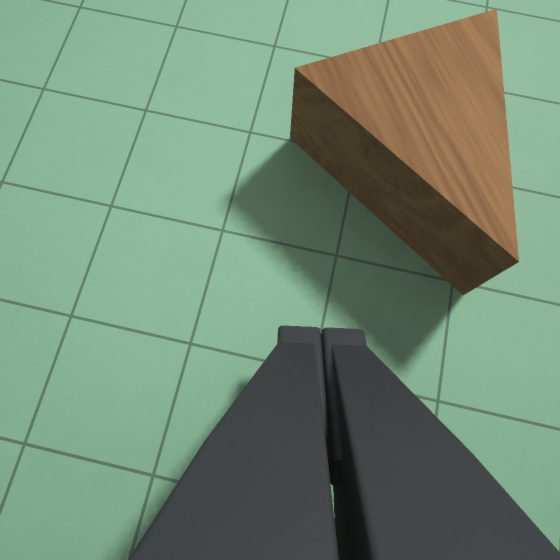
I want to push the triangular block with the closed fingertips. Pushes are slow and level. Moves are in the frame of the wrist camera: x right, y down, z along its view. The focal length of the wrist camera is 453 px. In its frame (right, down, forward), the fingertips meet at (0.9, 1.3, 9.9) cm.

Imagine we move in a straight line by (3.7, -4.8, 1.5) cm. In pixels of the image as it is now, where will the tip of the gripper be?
(463, 137)

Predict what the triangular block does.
It slides, and turns counterclockwise by about 50° (seen from above).
